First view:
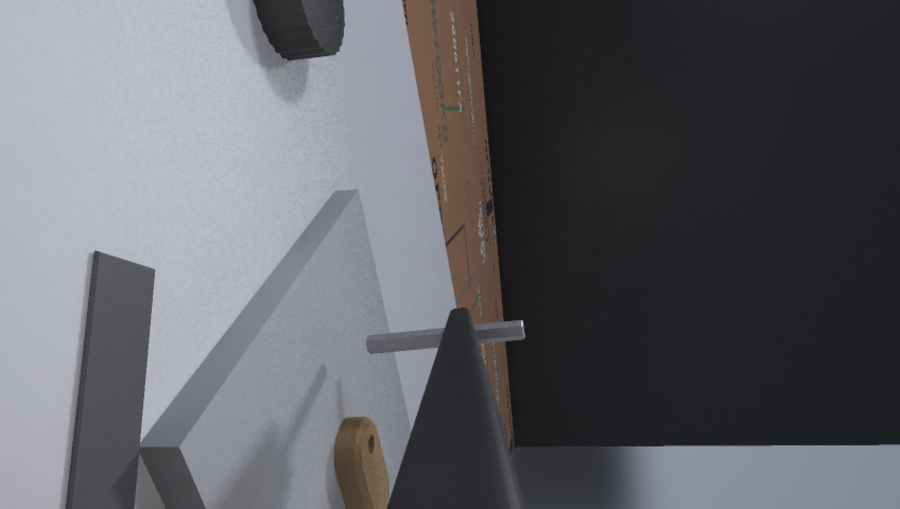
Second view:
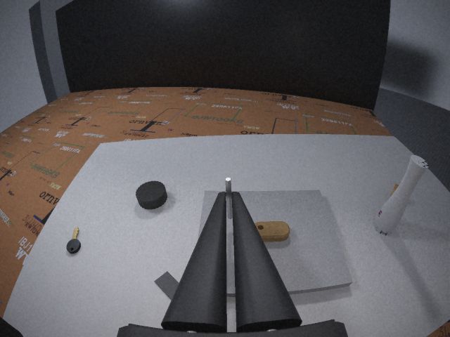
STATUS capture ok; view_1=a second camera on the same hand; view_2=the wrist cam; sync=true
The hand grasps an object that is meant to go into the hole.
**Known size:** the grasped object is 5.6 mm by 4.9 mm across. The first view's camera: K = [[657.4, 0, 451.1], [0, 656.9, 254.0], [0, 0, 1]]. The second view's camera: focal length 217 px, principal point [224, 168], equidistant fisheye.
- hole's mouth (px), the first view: [371, 444]
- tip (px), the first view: [368, 344]
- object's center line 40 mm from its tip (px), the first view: [501, 331]
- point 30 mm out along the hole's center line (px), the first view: [468, 443]
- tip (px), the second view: [230, 217]
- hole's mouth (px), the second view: [260, 227]
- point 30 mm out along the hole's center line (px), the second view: [263, 205]
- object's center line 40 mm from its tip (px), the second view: [228, 185]
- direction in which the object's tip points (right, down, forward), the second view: [0.05, 0.83, 0.55]
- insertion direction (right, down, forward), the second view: [0.02, 0.80, 0.59]
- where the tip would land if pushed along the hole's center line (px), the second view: [230, 218]
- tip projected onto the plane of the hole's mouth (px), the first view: [361, 345]
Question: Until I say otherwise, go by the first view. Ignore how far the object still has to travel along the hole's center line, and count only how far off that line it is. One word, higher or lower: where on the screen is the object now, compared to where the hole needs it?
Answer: higher
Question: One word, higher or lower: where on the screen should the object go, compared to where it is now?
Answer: lower
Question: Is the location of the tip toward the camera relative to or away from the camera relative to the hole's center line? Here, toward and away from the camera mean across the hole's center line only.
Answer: toward
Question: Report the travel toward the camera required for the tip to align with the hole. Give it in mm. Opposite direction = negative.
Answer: -10
